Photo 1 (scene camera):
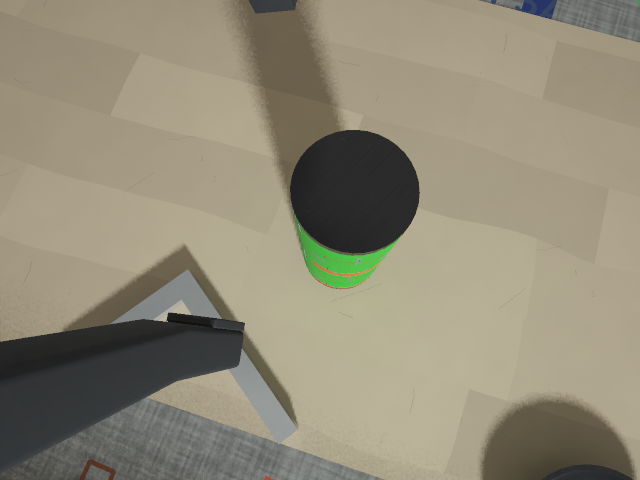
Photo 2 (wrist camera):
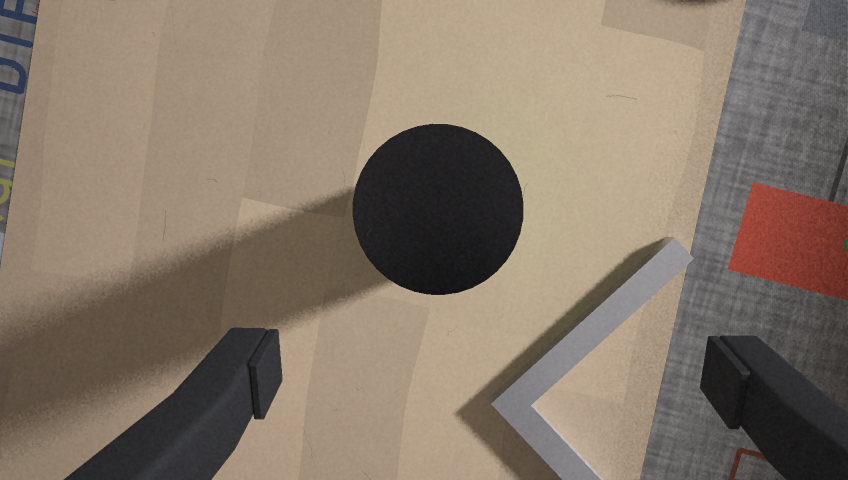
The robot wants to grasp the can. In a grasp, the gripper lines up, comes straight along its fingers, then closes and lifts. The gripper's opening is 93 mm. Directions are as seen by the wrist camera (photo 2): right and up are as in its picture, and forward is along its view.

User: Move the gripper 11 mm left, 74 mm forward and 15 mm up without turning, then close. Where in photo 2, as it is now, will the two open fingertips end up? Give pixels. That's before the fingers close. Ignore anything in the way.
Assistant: [298, 271] and [571, 274]

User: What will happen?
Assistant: It slips out as the fingers close.
